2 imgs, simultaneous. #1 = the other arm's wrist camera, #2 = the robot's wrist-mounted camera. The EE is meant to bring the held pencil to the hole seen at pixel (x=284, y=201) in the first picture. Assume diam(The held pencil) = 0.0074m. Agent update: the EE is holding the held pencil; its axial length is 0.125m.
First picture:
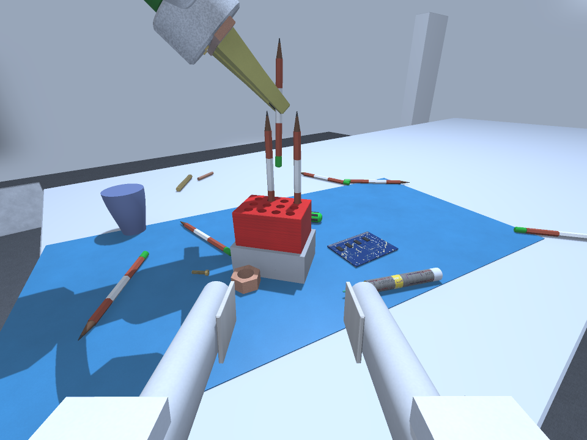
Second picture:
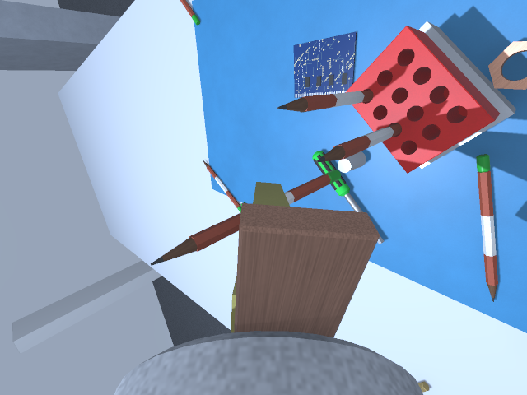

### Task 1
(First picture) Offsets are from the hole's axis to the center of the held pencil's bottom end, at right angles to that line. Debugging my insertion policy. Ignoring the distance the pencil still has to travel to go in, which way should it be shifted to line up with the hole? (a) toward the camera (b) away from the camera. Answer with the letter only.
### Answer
a

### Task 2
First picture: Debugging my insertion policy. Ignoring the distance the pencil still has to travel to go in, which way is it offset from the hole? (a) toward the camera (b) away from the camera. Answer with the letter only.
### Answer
b

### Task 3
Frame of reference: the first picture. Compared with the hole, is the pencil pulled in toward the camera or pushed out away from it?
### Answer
Pushed out

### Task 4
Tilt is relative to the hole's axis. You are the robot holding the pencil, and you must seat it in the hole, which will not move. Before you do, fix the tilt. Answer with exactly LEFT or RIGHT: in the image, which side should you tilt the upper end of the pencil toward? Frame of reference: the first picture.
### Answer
LEFT

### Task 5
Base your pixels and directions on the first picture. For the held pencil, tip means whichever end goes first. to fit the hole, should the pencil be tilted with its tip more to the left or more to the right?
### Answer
right

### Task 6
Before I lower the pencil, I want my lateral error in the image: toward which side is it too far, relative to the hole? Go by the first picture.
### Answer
The left.

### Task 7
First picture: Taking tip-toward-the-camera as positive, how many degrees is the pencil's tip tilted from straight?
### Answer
3 degrees

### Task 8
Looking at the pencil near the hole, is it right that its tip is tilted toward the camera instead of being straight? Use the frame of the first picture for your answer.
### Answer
Yes
